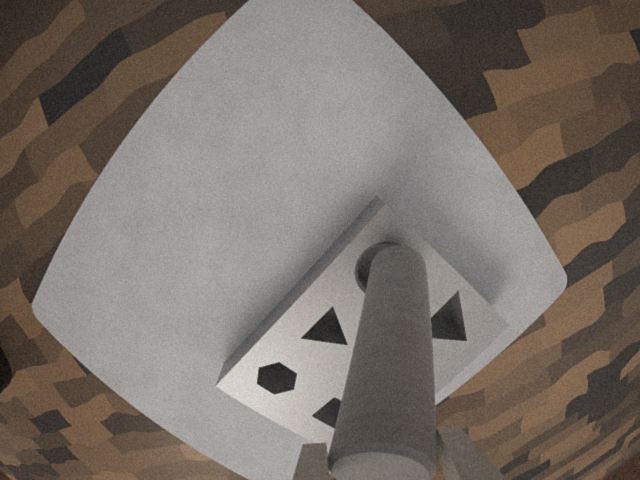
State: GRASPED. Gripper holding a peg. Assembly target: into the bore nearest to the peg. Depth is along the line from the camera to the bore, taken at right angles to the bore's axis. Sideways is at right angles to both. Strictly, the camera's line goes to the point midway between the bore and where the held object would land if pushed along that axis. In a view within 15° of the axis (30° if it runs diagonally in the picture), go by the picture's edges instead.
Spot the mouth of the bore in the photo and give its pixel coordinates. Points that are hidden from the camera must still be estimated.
[385, 271]

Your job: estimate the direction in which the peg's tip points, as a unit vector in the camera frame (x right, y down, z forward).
[0.20, -0.40, 0.89]

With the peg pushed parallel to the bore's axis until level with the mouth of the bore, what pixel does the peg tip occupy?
[396, 266]

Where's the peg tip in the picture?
[398, 269]

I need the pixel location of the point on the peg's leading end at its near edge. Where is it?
[387, 249]

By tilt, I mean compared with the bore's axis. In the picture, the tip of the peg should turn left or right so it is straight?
left

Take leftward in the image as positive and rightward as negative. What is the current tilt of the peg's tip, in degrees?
-16°

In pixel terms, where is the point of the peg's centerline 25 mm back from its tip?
[397, 292]

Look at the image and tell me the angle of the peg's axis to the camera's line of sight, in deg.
29
